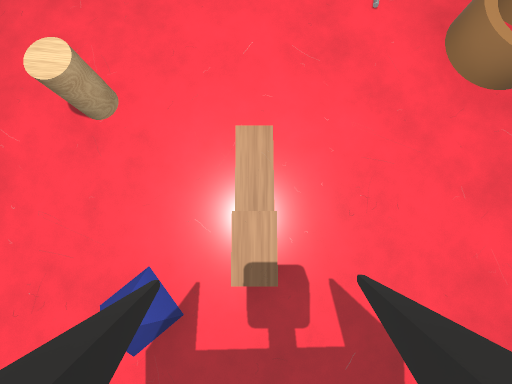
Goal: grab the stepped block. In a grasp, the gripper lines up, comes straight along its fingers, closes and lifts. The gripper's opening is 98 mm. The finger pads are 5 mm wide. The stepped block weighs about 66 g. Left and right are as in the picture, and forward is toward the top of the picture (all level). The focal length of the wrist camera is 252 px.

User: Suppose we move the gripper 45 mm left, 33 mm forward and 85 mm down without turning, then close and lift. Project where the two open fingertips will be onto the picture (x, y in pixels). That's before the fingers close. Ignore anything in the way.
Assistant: (147, 224) and (262, 221)

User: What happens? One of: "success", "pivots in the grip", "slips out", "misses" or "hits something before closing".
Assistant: hits something before closing

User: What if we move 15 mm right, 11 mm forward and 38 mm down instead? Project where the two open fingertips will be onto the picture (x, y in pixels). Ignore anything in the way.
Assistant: (205, 255) and (356, 251)

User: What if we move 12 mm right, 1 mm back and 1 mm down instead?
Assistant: (185, 284) and (381, 279)

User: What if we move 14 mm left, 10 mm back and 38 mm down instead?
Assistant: (159, 288) and (313, 284)
